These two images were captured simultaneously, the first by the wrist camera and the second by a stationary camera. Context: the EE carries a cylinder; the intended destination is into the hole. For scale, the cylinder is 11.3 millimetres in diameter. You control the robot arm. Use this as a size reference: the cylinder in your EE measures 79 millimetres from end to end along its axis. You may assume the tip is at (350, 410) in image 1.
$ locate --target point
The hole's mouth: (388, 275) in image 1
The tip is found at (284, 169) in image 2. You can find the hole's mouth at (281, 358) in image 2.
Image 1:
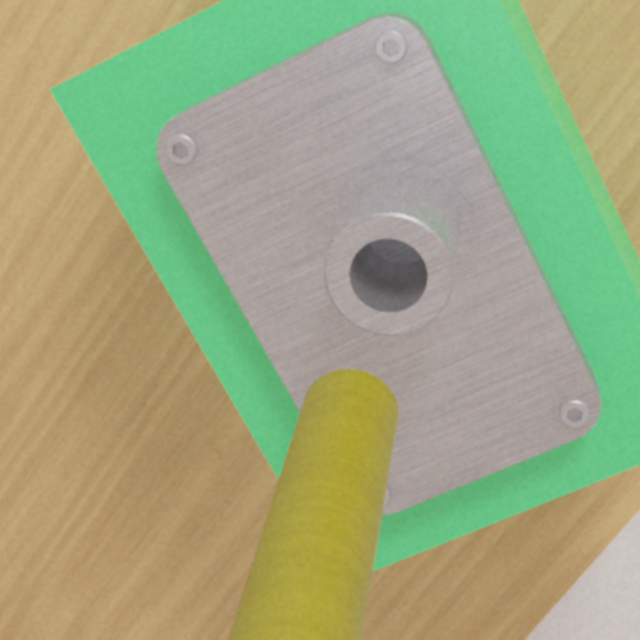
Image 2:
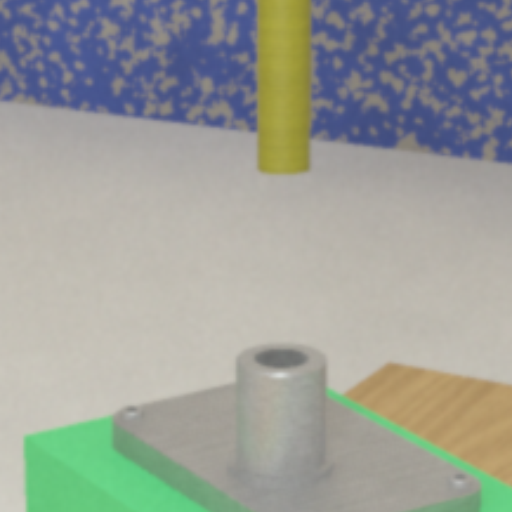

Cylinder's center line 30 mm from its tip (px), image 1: (310, 578)
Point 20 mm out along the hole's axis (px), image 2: (282, 272)
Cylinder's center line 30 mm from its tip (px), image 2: (284, 28)
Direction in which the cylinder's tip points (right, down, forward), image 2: [0.04, 0.93, 0.36]
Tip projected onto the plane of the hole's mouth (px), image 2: (281, 355)
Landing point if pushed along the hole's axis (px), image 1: (386, 285)
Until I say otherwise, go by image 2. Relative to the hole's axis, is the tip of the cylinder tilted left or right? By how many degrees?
Right, 1 deg
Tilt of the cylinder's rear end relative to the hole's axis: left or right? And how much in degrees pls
Left, 1 deg
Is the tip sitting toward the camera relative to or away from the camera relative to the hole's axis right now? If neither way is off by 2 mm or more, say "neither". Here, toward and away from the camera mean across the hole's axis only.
neither
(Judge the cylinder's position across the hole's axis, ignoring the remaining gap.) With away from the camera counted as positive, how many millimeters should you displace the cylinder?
-2 mm
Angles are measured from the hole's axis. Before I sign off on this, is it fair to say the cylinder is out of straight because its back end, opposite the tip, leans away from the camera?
Yes
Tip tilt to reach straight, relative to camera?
5° away from the camera.
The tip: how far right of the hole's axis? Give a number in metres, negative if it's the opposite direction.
0.000
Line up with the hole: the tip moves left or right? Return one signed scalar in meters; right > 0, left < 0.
0.000
